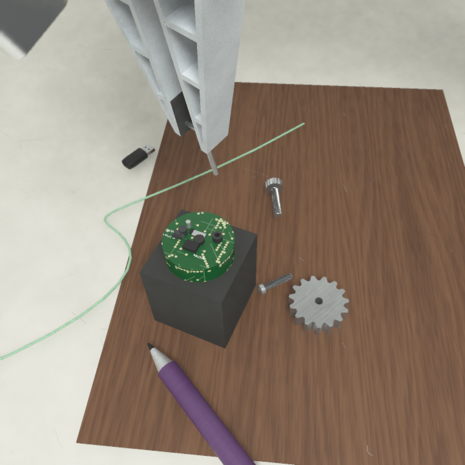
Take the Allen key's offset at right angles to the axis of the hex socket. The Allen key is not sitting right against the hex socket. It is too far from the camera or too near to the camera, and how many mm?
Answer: Too far from the camera, by 5 mm.

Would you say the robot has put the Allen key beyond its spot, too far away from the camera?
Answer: Yes

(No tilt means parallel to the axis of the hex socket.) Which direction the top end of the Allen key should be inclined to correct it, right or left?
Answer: It should be inclined to the right.

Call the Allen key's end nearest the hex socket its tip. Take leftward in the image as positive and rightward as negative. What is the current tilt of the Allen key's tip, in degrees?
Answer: -9.5°

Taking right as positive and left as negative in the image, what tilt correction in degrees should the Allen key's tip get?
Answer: -9.5°

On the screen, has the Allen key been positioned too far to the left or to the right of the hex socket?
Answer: It has been positioned too far to the right.

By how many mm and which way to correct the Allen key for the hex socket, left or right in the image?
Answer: 3 mm left

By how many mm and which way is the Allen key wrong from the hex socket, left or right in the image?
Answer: 3 mm right

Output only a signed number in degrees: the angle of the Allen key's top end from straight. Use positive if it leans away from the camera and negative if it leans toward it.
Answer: -4.5

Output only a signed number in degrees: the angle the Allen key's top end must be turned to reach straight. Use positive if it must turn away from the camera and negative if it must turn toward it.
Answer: 4.5

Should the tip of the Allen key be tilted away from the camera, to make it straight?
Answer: No
